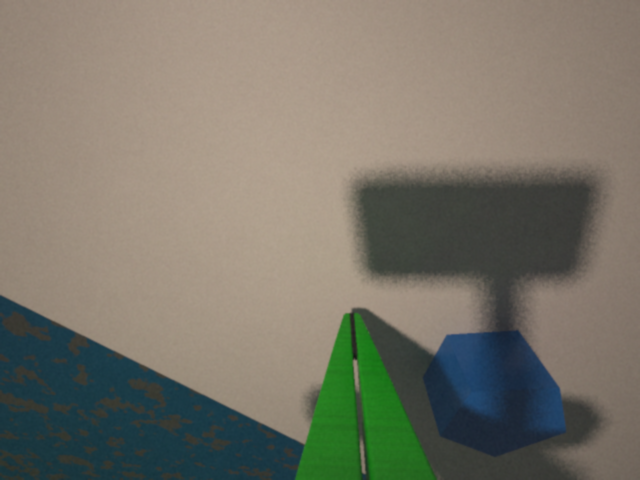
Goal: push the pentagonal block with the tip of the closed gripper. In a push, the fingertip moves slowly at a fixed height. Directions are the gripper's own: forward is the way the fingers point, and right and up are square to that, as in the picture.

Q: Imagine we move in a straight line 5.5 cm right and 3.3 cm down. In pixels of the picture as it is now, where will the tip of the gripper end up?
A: (466, 372)

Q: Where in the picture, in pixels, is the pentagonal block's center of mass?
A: (489, 390)

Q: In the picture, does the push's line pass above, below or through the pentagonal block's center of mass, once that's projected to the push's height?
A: Through it

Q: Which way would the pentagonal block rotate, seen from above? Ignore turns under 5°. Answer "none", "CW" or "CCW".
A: none
